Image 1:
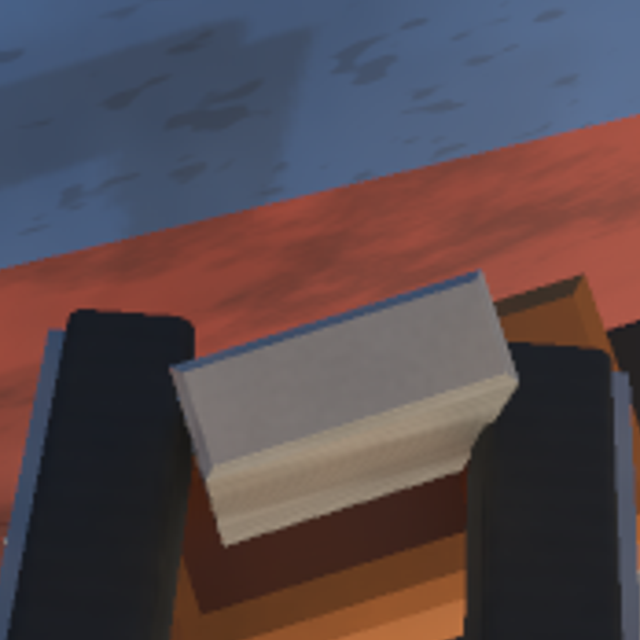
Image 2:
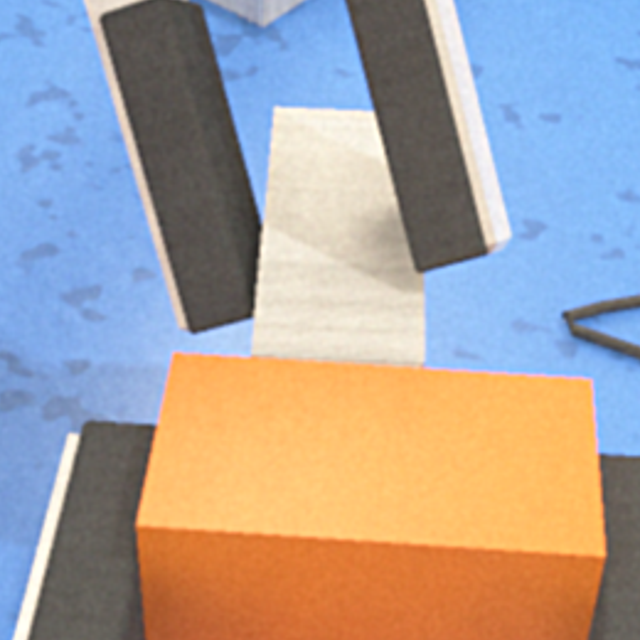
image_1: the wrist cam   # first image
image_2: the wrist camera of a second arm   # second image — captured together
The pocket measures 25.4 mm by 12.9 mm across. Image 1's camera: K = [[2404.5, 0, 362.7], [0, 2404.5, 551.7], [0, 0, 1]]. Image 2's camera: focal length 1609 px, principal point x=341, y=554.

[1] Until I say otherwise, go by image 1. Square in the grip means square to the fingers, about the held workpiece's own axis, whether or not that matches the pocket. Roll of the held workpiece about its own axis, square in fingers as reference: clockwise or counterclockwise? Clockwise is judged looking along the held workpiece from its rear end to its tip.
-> Counterclockwise
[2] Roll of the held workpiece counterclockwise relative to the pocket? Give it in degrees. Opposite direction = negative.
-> 0
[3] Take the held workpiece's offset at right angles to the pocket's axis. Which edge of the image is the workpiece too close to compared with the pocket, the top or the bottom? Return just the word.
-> top
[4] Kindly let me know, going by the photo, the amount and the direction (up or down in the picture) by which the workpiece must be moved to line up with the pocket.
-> Down, 0.7 mm
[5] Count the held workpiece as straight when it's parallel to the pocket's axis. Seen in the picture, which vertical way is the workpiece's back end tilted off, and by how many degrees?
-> Down, 5°
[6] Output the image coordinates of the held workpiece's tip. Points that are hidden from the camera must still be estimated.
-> x=328, y=465
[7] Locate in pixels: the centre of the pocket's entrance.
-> x=323, y=496
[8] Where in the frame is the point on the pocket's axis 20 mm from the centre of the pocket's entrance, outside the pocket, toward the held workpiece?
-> x=329, y=443
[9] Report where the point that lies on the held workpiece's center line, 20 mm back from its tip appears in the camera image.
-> x=334, y=433
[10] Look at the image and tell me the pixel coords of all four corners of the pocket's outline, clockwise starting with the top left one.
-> x=154, y=469, x=443, y=379, x=492, y=523, x=201, y=615
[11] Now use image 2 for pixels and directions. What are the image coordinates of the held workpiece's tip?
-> x=336, y=384
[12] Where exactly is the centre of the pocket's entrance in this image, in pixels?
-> x=328, y=431
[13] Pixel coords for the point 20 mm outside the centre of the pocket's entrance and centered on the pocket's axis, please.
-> x=339, y=320
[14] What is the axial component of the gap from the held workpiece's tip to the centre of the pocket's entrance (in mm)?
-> 8.8
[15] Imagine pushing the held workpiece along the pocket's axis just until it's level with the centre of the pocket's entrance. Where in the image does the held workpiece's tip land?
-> x=331, y=435
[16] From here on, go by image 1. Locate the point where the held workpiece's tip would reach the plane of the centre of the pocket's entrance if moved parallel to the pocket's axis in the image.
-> x=326, y=488
